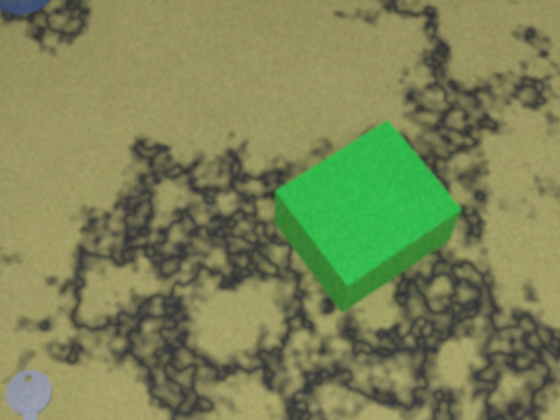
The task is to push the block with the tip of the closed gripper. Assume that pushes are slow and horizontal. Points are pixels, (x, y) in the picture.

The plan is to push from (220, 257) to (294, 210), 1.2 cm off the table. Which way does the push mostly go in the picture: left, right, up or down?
right

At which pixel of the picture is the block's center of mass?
(364, 216)

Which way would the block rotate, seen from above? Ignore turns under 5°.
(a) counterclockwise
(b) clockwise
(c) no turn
b
